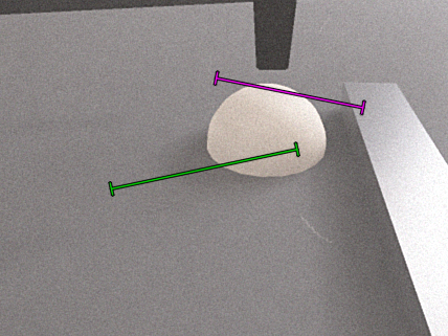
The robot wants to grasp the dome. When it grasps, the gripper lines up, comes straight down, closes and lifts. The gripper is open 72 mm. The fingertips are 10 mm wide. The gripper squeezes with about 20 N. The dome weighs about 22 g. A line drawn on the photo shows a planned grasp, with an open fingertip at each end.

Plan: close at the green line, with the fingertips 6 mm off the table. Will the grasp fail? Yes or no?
Yes
